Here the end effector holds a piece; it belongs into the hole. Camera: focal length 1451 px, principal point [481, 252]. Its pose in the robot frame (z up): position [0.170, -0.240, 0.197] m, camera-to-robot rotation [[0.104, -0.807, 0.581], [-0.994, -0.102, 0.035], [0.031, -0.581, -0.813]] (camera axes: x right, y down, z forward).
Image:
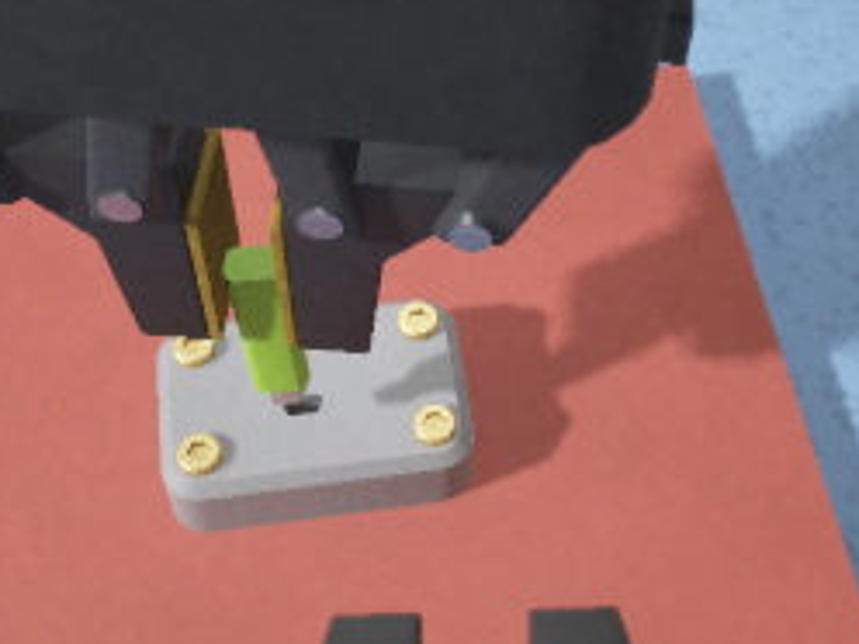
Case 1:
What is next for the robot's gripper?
Swing the piece's rear end 3° to the right and 4° nearer to the camera, pivoting on its leading end. Roll it 4° anticlockwise, as seen from its rear end. Move the piece 2 mm to the right and 5 mm further from the camera. Then push it straight in.
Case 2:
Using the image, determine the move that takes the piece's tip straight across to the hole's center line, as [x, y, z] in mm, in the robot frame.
[4.9, -0.5, 0.0]
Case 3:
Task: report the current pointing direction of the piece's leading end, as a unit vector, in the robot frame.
[-0.05, -0.07, -1.00]
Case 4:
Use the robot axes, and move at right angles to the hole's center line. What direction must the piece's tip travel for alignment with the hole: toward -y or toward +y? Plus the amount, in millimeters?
0 mm
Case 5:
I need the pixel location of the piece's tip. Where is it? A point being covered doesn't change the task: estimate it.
[286, 397]
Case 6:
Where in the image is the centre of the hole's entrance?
[302, 405]
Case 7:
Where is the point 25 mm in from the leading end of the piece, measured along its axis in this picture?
[258, 280]
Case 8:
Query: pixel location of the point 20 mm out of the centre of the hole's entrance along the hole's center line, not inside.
[291, 327]
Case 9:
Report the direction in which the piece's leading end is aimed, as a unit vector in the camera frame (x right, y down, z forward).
[0.03, 0.63, 0.78]
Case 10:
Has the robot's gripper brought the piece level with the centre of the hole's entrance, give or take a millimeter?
No
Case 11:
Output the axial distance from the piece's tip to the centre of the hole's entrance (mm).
11 mm
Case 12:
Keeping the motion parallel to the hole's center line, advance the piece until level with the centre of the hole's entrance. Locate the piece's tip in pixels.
[292, 436]
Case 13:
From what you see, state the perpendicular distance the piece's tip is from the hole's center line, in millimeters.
5 mm
